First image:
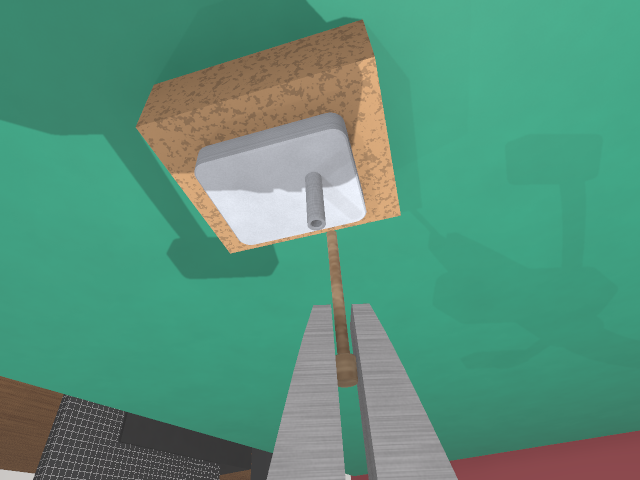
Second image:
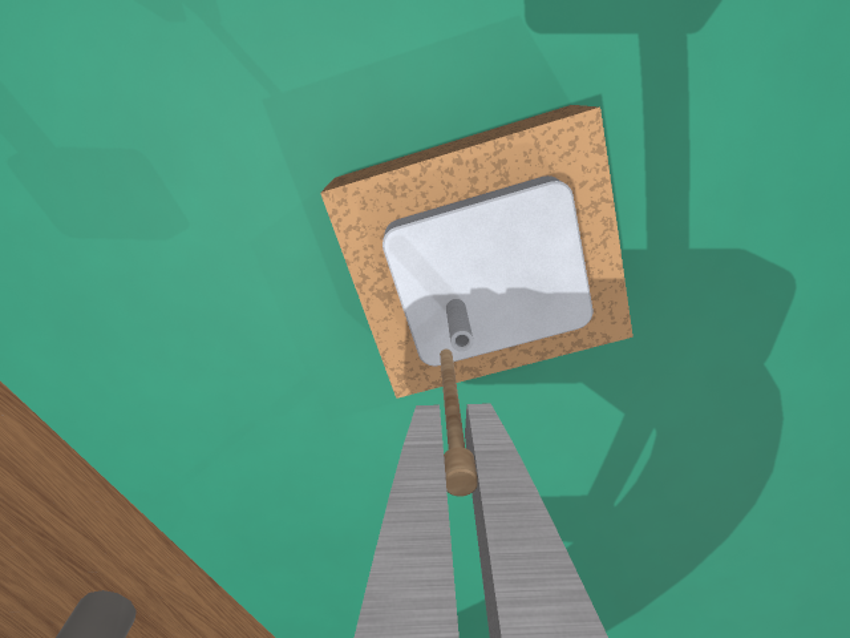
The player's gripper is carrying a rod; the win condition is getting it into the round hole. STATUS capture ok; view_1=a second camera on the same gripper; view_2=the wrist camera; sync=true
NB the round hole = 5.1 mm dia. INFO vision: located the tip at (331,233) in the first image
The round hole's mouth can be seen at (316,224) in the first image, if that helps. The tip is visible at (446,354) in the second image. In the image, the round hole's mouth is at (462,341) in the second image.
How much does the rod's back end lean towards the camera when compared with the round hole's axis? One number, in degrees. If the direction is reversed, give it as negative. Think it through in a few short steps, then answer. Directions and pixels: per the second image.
Tip at (446,354)
50 mm back along its center line: (455,437)
If it were straight, that would be at (455,437)
The difference has a component of 0.0 px farther from the camera
At about 2.93 px/mm, that's 0.0 / 2.93 = 0.0 mm
Its back end leans asin(0.0 / 50) = 0° that way
Answer: 0

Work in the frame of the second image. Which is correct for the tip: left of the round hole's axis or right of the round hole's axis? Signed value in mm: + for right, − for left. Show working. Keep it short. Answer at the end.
Tip at (446,354), round hole at (462,341)
Gap along the axis ≈ 7.2 mm
Pushed straight in, it lands at (445,345)
Its miss has a component of 17.4 px left
Scale that way ≈ 2.63 px/mm
Offset = 17.4 / 2.63 = 6.6 mm
Answer: -6.6
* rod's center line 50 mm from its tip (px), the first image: (341,333)
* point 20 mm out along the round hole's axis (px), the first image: (318,257)
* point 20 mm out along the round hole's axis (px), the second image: (466,367)
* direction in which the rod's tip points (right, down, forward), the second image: [-0.02, -0.40, 0.91]
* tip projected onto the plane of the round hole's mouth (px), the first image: (330,221)

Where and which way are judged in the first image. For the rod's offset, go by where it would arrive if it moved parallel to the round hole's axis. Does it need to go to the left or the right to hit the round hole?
left

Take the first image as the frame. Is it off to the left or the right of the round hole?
right
